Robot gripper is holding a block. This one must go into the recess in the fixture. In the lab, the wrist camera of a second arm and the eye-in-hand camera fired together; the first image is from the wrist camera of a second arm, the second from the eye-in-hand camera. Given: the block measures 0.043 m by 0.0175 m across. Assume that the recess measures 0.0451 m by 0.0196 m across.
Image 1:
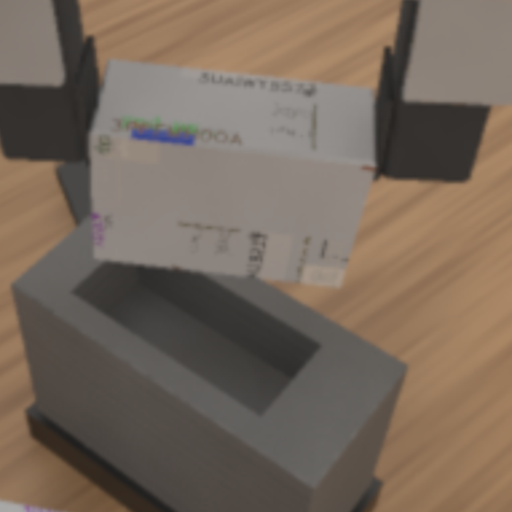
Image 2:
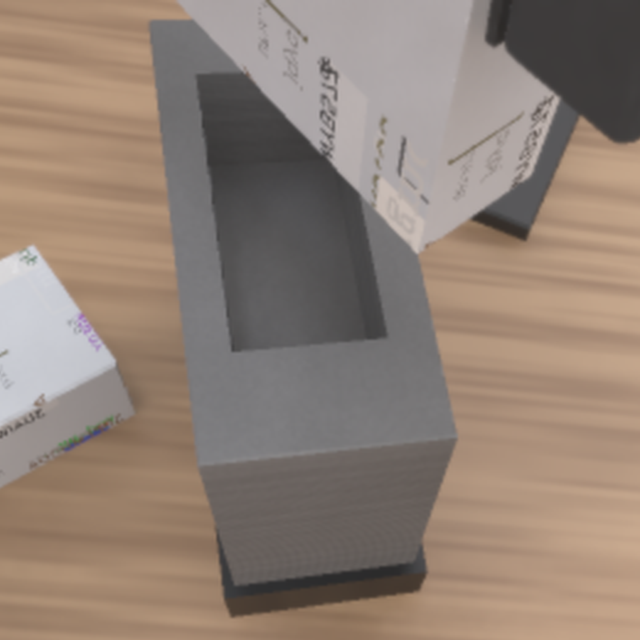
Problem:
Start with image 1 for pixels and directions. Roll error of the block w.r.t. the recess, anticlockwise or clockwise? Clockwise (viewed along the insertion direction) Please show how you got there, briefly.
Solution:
Across its bottom, its midline runs from x=104, y=223 to x=337, y=250
Matched to the recess, that would run from x=131, y=181 to x=317, y=298
So it's rolled about 32° anticlockwise
Final answer: Anticlockwise

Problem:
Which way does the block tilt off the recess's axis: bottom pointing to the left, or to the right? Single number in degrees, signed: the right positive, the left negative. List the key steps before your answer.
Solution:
Bottom at x=220, y=237
30 mm back along its center line: x=236, y=109
If it were straight, that would be at x=226, y=106
The difference has a component of 10.0 px to the right
At about 6.46 px/mm, that's 10.0 / 6.46 = 1.5 mm
Its rear end leans asin(1.5 / 30) = 3° that way, so its bottom points to the left
Final answer: -3

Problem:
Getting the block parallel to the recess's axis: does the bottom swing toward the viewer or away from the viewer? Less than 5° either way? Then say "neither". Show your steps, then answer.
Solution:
Bottom at x=220, y=237
30 mm back along its center line: x=236, y=109
If it were straight, that would be at x=226, y=106
The difference has a component of 2.8 px toward the viewer
At about 4.26 px/mm, that's 2.8 / 4.26 = 0.7 mm
Its rear end leans asin(0.7 / 30) = 1° that way, so its bottom points away from the viewer
Final answer: neither

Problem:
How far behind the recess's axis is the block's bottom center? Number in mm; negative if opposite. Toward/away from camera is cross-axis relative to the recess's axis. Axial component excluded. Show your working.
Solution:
Image 1: bottom at x=220, y=237, recess at x=193, y=318
Image 2: bottom at x=348, y=87, recess at x=287, y=199
Let g be the gap along the axis, d the offset away from image 1's camera, and s the offset to the right in image 1
s ≈ 4.5 mm
In image 1 it looks 14.5 mm out along the axis: 0.61 g + 0.79 d - 0.02 s = 14.5
In image 2 it looks 7.6 mm across the axis (right is positive): 0.75 d + 0.66 s = 7.6
Solving: g = 15.9 mm, d = 6.2 mm
Final answer: 6.2
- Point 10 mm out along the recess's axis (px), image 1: x=193, y=284
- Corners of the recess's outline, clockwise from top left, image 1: x=70, y=292, x=135, y=232, x=322, y=345, x=261, y=417
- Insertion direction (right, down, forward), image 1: [0.00, 0.63, 0.78]
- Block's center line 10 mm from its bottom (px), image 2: x=354, y=3
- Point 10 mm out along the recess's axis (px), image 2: x=284, y=135
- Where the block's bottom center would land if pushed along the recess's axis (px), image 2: x=343, y=196
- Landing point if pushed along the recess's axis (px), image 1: x=217, y=293

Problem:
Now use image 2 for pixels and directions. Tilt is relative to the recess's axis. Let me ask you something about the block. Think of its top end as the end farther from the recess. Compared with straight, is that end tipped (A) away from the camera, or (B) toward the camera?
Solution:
B

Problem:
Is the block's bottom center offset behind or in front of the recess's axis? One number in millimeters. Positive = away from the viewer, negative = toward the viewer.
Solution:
1.0
